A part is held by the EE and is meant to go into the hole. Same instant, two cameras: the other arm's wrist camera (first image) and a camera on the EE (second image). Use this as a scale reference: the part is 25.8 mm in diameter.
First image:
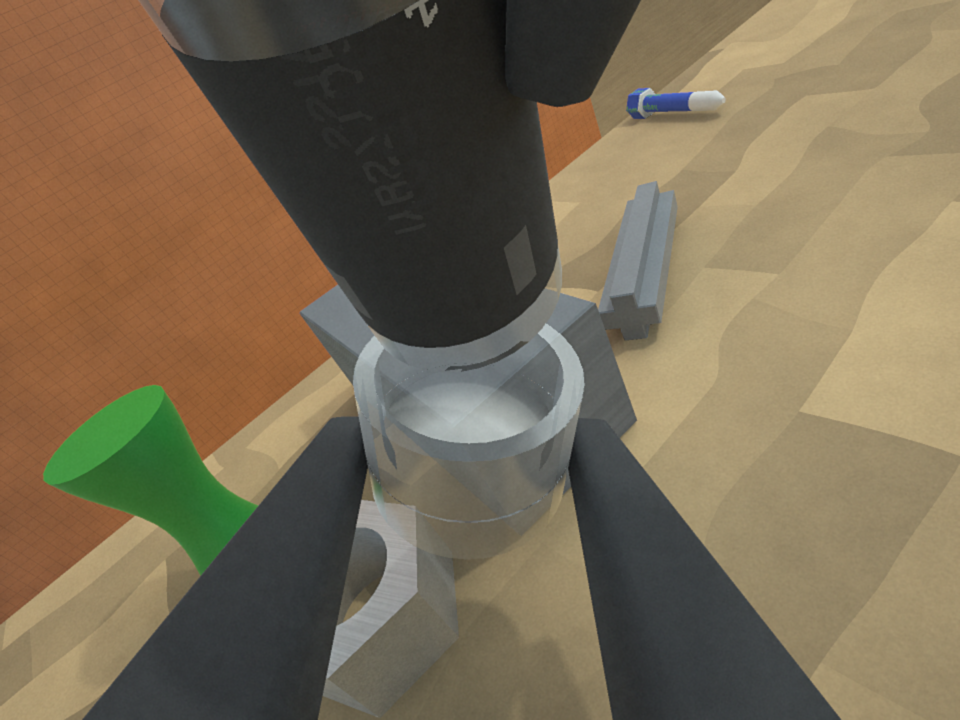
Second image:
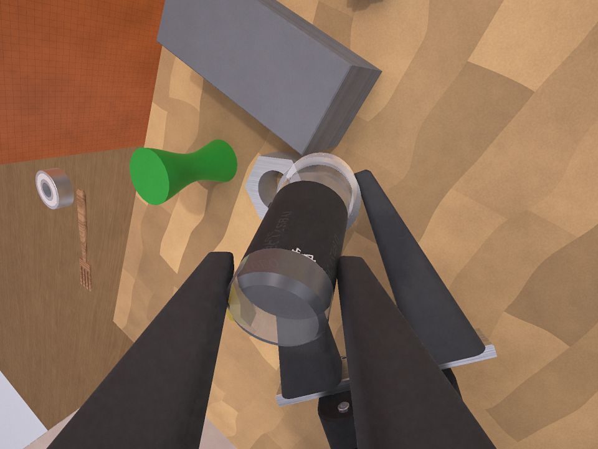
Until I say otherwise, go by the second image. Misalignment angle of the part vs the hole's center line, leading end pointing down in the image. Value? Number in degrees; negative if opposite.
-20.6

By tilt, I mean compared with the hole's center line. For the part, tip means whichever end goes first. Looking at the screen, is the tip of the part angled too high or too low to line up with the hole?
Too high

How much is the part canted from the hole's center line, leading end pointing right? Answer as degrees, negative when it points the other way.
7.5

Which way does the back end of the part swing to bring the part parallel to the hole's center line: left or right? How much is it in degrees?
right, 7.5 degrees

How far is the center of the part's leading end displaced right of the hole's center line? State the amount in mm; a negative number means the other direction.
-1

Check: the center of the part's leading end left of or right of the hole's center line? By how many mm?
left, 1 mm

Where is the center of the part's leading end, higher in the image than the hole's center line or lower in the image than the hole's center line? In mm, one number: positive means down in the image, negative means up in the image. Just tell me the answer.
-2
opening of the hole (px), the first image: (469, 369)
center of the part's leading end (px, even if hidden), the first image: (465, 294)
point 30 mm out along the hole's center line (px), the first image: (471, 165)
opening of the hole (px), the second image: (317, 200)
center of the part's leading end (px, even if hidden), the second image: (313, 202)
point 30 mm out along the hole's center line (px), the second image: (313, 220)
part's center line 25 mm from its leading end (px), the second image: (297, 247)
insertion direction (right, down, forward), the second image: [0.10, -0.27, 0.96]
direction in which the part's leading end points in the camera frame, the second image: [0.22, -0.58, 0.78]
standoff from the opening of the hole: 12 mm
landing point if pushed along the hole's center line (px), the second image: (315, 196)
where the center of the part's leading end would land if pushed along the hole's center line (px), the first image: (465, 361)
